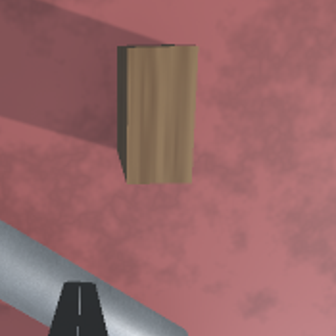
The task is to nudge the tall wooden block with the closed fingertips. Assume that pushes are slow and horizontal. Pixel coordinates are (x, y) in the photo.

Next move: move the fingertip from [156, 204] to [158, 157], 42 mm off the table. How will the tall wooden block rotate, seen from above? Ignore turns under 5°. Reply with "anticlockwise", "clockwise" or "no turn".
no turn
